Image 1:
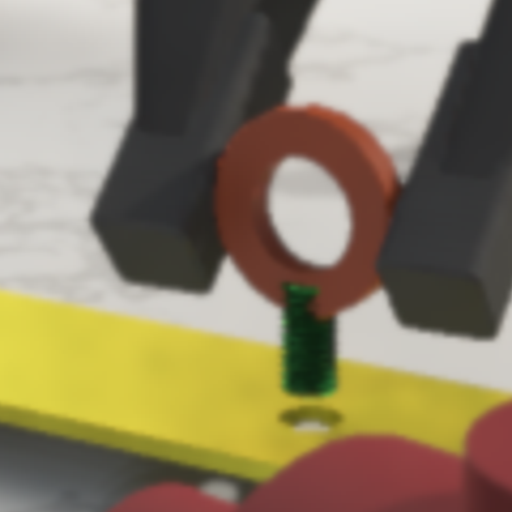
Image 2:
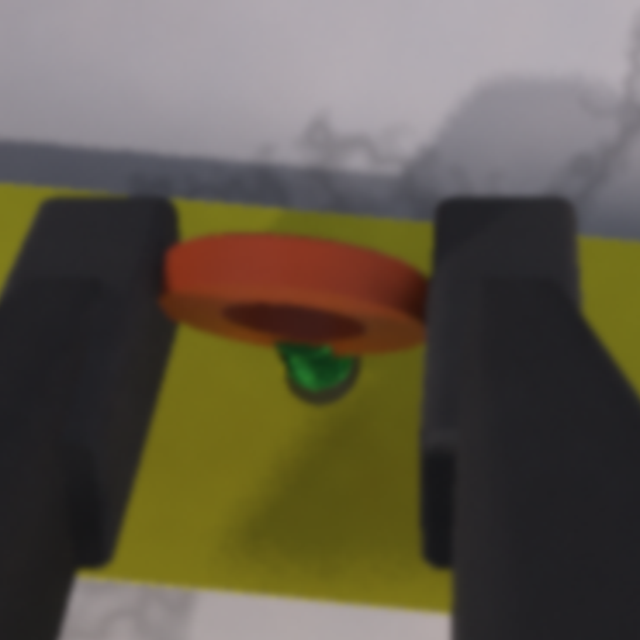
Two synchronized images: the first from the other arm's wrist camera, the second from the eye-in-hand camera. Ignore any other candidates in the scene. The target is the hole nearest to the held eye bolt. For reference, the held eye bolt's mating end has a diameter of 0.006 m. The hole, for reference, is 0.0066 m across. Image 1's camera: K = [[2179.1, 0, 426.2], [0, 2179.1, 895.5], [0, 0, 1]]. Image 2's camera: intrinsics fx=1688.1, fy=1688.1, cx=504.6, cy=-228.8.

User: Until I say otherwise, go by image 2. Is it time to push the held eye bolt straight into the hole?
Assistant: Yes. It's lined up and straight, so push it straight in.
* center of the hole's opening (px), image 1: [311, 417]
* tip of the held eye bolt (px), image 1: [309, 389]
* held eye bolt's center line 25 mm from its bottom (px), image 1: [308, 127]
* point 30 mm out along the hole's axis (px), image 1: [311, 104]
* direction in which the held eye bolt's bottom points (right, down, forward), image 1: [-0.03, 0.84, 0.54]
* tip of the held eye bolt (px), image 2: [318, 351]
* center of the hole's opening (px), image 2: [321, 363]
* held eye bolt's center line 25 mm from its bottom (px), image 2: [287, 266]
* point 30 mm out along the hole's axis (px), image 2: [281, 261]
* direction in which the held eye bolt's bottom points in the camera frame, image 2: [-0.01, 0.52, 0.85]
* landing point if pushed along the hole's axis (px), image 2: [321, 359]
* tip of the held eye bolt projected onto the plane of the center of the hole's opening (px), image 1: [309, 418]
